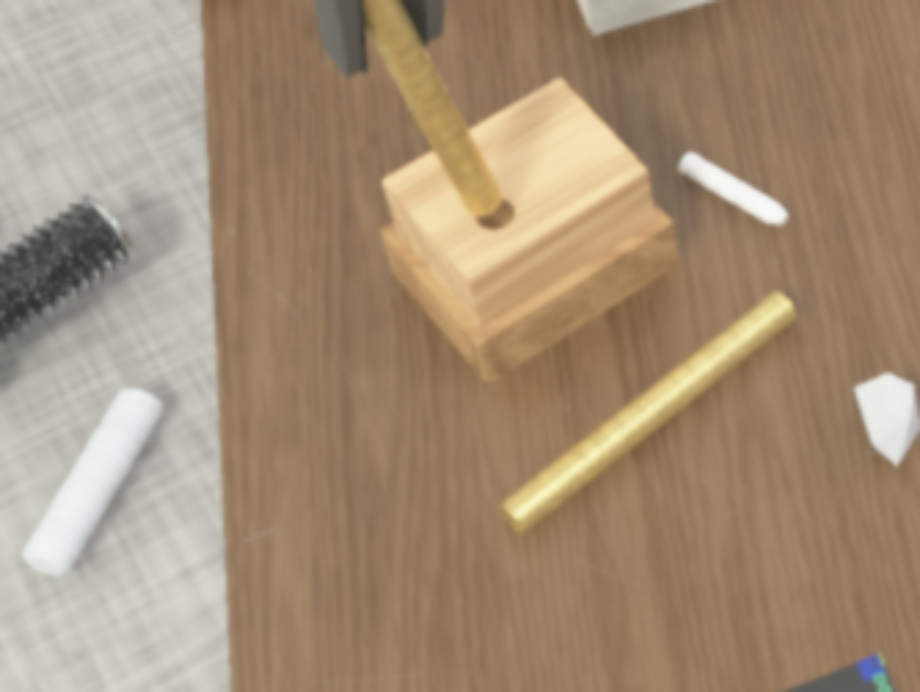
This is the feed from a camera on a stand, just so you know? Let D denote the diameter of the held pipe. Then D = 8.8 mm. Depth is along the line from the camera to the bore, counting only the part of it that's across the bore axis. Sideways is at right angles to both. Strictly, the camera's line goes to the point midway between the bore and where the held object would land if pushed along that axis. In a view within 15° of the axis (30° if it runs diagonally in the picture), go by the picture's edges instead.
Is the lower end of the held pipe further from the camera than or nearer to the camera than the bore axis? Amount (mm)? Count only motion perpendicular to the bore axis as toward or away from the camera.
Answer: 0.8 mm nearer
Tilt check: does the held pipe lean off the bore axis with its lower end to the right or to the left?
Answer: Right
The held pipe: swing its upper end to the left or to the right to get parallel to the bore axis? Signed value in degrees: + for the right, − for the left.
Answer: 9
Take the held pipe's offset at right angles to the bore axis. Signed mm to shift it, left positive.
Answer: -1.8 mm
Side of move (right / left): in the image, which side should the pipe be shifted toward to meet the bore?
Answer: Right
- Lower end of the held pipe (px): (483, 199)
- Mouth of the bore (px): (495, 214)
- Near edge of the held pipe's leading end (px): (487, 214)
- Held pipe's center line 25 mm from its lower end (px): (450, 138)
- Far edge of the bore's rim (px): (491, 199)
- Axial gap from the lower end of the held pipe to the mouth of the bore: 7.5 mm
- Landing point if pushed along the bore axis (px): (488, 218)
